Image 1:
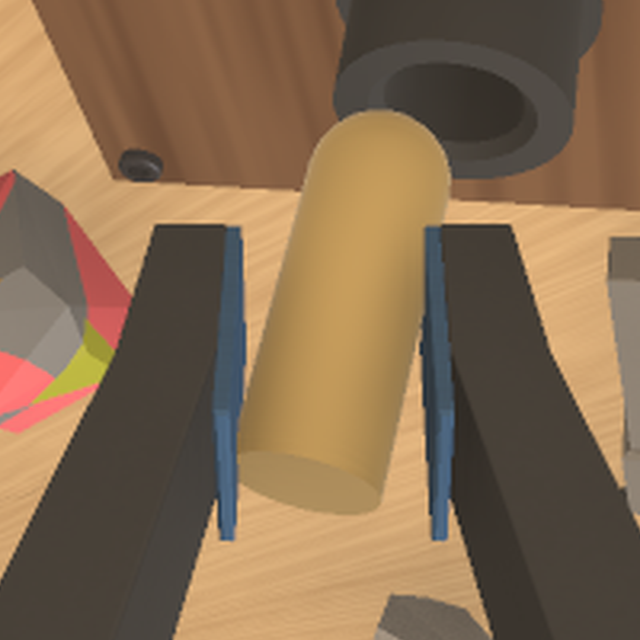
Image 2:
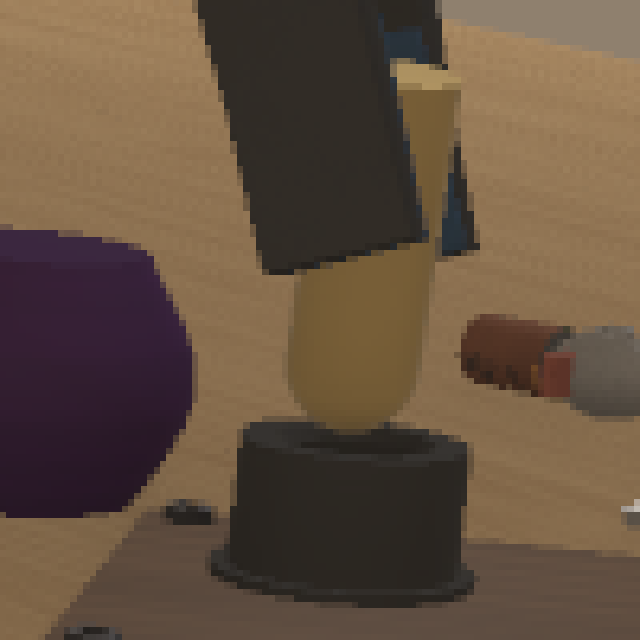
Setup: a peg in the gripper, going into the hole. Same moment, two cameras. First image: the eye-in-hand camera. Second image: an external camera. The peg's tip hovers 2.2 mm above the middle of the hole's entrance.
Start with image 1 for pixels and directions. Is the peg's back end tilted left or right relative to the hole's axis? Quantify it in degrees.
Left, 4°
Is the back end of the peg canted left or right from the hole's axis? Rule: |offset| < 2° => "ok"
Left
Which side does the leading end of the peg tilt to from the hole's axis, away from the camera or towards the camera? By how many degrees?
Towards, 3°
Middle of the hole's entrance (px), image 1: [452, 113]
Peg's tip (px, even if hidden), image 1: [393, 122]
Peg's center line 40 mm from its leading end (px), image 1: [304, 479]
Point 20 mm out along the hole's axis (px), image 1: [428, 277]
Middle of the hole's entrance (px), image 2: [356, 440]
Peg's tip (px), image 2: [343, 428]
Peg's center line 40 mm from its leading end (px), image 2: [394, 77]
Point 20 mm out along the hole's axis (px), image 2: [375, 263]
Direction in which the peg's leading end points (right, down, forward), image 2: [-0.15, 0.99, 0.08]
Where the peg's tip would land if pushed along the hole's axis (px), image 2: [341, 448]
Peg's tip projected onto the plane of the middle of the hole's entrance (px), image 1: [396, 105]
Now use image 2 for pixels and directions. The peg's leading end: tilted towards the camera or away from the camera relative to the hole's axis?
Away
